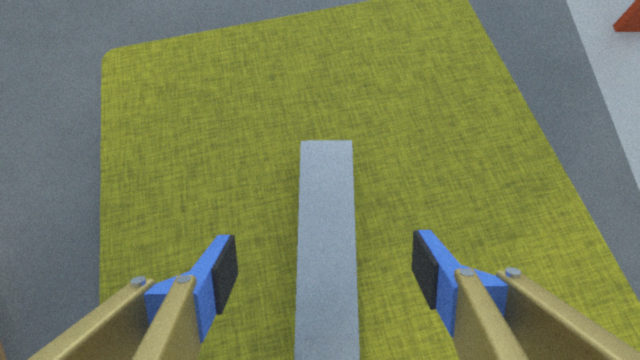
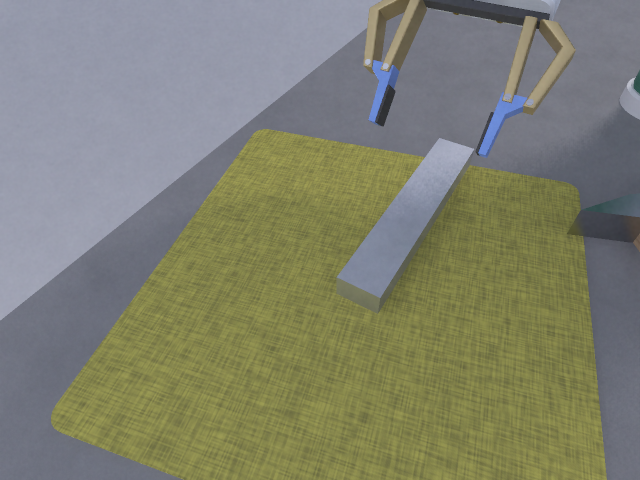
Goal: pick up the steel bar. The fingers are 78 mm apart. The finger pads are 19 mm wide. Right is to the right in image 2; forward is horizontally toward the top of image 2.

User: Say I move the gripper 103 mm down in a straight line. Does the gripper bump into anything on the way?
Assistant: Yes.
